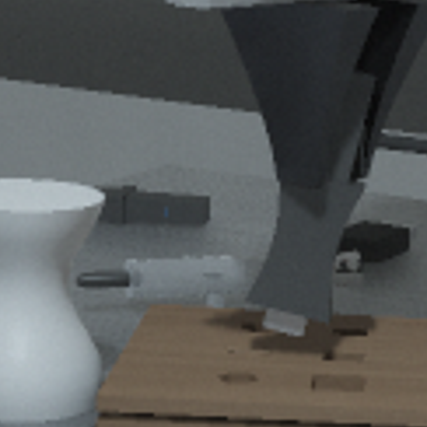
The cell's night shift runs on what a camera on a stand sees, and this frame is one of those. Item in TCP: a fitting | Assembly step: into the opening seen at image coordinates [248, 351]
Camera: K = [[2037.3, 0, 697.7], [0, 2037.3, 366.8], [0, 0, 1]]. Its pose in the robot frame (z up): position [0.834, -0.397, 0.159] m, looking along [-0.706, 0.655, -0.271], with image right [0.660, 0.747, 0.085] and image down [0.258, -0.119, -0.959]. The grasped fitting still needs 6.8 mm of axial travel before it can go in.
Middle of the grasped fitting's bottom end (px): (282, 331)
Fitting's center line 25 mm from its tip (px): (307, 235)
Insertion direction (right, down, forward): [-0.09, 0.96, 0.27]
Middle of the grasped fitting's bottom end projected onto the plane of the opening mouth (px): (282, 357)
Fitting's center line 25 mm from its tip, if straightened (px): (285, 233)
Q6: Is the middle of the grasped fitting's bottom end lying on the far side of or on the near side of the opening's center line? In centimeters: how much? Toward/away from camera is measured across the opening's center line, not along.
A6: Can't tell exactly from this view: somewhere between 0.60 cm to the near side and 0.80 cm to the far side. A closer look or another angle would help.
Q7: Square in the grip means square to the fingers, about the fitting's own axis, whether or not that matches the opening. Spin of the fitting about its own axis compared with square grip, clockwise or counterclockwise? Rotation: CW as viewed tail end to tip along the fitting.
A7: Counterclockwise
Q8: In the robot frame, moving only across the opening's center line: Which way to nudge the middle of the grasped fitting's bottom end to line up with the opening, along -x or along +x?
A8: -x
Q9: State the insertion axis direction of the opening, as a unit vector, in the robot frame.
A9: [0.00, 0.00, -1.00]
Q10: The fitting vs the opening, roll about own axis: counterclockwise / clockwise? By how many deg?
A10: Hard to tell from this view: probably between 10° clockwise and 30° counterclockwise. A closer look or another angle would help.
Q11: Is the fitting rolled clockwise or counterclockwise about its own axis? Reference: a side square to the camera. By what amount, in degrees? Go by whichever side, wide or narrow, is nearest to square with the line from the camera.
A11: Unclear from this view: somewhere between 22° clockwise and 18° counterclockwise. A closer look or another angle would help.
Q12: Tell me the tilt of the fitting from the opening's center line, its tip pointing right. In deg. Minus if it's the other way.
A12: -12
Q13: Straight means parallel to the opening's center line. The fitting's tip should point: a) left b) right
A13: b
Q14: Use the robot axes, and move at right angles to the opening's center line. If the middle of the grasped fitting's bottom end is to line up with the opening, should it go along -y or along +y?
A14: -y
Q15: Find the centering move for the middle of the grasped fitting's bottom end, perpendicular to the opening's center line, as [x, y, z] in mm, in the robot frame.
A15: [-7.8, -5.0, 0.0]
